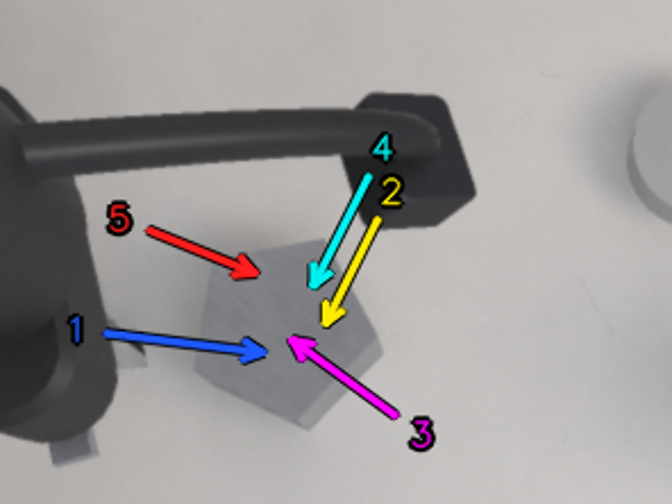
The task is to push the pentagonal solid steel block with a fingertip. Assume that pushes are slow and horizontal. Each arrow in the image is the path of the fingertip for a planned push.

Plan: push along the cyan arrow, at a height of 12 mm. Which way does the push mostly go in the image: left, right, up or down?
down

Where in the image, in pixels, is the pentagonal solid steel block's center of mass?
(287, 333)

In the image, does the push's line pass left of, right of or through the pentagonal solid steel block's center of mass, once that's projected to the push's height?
Through it

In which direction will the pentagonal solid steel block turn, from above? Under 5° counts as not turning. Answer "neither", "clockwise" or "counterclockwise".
neither
